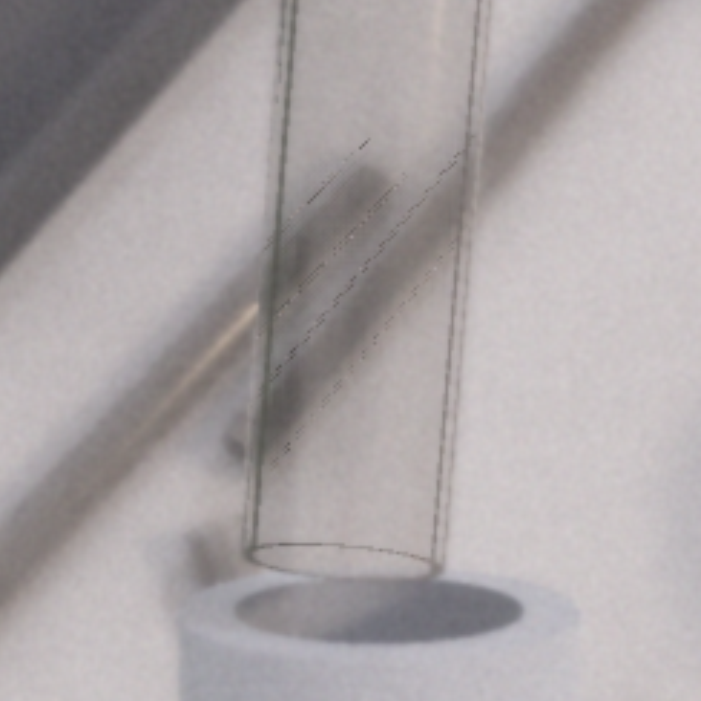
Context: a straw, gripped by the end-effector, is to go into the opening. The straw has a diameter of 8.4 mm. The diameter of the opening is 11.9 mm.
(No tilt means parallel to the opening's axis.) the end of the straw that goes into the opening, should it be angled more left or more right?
right
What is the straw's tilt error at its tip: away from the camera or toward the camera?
The tip is off by 2° toward the camera.
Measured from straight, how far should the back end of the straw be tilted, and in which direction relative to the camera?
2°, toward the camera
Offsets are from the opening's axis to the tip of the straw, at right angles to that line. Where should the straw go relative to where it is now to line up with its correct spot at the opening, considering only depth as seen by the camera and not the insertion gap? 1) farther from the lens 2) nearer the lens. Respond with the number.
1
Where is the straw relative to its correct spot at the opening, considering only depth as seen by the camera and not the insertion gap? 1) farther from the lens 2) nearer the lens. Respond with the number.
2
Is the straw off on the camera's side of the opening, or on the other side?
the camera's side
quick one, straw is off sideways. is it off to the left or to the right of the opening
to the left
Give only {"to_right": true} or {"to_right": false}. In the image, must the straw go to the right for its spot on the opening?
{"to_right": true}
